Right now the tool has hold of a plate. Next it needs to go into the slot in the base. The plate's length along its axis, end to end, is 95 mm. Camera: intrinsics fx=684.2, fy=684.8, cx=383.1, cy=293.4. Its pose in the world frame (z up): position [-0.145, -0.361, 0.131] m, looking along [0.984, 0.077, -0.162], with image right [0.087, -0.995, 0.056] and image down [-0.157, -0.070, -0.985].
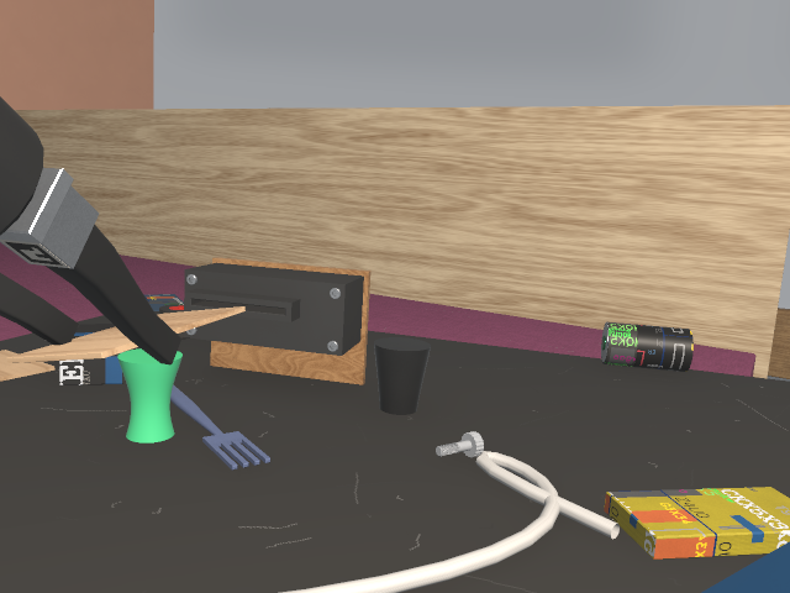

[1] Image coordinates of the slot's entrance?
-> (237, 306)

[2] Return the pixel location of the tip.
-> (202, 312)

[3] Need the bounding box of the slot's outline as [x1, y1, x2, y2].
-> [190, 299, 285, 314]

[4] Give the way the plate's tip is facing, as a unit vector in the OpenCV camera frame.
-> [0.42, -0.18, 0.89]

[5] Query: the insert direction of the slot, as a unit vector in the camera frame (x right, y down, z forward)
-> [0.24, -0.14, 0.96]

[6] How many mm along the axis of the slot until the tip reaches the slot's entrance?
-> 27.8 mm

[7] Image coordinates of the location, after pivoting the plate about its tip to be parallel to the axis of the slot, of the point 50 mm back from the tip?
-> (150, 330)

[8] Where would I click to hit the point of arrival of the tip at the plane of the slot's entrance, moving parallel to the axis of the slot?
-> (225, 304)

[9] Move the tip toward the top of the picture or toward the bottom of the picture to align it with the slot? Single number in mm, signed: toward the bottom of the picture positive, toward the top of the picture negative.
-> 3.7

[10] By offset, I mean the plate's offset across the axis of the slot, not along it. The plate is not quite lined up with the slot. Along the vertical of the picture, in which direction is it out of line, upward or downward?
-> Upward

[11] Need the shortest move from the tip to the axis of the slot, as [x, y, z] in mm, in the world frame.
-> [-1.1, -7.1, -0.9]

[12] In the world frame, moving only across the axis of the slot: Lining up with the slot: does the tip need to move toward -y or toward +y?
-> -y

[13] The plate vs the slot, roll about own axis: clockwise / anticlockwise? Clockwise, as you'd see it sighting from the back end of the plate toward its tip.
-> anticlockwise

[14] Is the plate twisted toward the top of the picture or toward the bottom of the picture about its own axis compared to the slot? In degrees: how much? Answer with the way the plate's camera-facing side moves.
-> up, 12°

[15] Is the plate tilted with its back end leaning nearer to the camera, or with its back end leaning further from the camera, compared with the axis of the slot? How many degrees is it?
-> further, 12°

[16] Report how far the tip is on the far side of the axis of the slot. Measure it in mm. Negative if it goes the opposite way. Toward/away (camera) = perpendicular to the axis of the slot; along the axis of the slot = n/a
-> 6.3

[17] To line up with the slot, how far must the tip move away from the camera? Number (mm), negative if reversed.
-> -6.3

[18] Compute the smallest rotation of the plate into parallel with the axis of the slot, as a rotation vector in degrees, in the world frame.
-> [0, 3, 11]

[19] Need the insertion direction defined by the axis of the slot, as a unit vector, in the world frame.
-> [0.99, -0.15, 0.00]

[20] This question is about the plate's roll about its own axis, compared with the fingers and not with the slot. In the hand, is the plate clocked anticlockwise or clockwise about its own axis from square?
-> anticlockwise
